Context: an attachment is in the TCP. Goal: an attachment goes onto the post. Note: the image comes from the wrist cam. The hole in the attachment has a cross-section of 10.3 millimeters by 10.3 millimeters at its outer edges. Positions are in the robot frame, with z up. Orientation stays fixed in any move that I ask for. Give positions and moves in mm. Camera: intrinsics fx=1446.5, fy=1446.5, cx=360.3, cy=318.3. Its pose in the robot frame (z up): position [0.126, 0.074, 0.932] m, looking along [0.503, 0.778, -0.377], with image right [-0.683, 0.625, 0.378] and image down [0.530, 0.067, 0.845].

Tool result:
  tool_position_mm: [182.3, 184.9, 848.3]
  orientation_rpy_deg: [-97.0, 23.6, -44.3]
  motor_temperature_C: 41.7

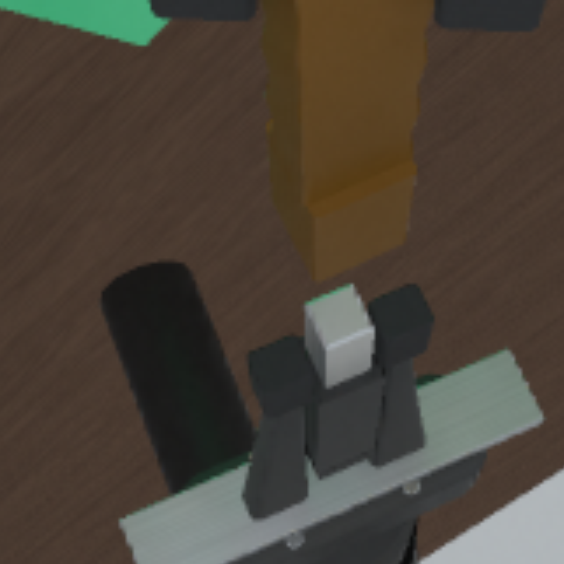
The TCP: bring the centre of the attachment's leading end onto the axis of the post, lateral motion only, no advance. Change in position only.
[-1.6, 1.0, -2.5]
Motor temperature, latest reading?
41.7 C
